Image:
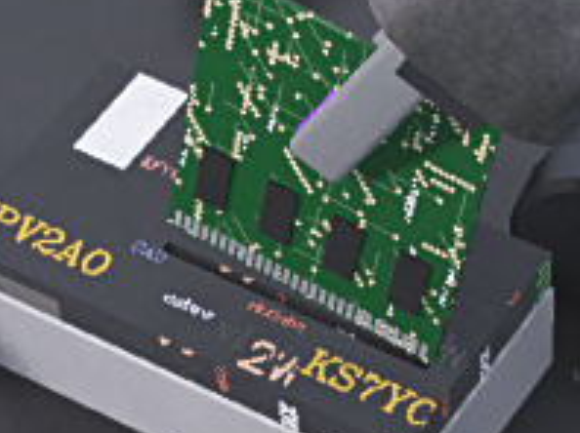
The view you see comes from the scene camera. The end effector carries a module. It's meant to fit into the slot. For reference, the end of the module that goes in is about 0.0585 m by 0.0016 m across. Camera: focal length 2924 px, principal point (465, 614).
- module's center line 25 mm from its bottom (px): (323, 193)
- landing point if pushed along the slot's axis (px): (302, 311)
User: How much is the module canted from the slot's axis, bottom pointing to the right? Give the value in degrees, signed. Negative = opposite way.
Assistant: -12
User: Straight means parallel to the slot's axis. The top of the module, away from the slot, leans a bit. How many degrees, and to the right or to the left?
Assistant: 12° to the right
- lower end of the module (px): (301, 290)
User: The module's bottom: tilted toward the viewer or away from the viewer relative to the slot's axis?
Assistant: toward
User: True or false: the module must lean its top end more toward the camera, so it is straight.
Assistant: True
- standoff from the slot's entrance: 6.1 mm
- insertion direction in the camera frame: [0.00, 0.57, 0.82]
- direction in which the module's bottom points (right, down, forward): [-0.20, 0.62, 0.76]
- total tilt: 13°
